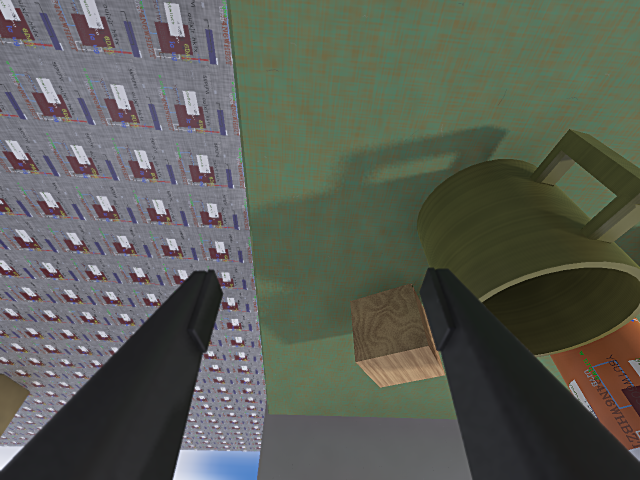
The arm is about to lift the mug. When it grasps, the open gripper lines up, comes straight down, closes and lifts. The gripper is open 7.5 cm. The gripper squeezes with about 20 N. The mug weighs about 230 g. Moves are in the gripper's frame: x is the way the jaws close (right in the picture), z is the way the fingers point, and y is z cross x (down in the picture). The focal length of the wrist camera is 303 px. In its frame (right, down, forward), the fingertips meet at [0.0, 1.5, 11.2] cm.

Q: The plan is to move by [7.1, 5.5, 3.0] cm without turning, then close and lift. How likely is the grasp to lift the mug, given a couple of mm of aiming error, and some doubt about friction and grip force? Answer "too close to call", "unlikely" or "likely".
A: likely
